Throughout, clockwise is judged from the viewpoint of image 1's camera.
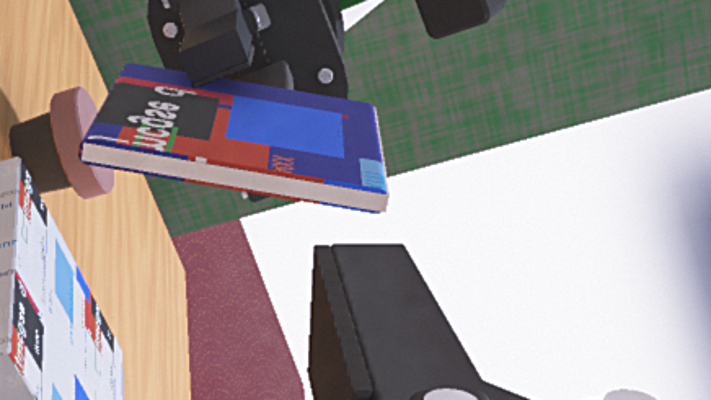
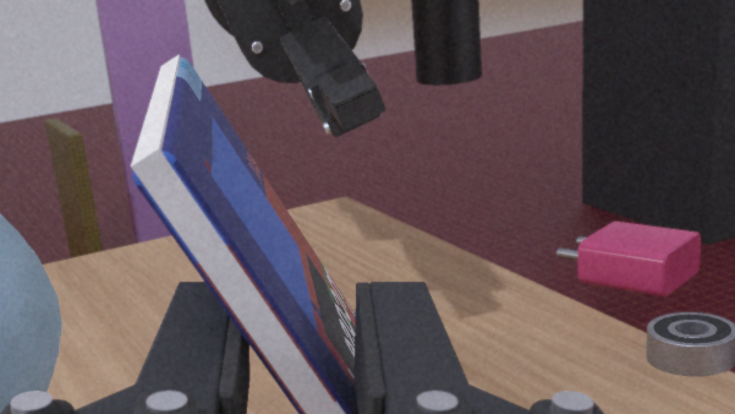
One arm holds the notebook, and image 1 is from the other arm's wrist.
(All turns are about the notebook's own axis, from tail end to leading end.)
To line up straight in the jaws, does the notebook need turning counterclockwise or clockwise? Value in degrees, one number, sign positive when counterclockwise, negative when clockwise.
32
